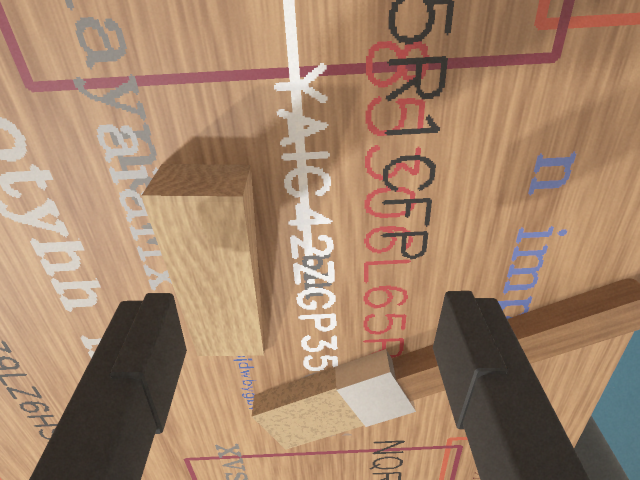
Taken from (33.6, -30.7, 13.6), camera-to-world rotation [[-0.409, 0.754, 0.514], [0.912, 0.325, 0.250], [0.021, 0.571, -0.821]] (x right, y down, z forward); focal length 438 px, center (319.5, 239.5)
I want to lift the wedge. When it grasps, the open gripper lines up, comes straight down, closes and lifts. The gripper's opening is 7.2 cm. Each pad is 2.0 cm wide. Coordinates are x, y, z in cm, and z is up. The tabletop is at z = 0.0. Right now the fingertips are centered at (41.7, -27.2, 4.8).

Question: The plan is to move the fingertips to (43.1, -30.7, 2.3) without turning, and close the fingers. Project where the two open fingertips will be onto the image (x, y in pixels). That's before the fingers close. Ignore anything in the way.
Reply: (80, 263) and (303, 262)

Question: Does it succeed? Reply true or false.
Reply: false
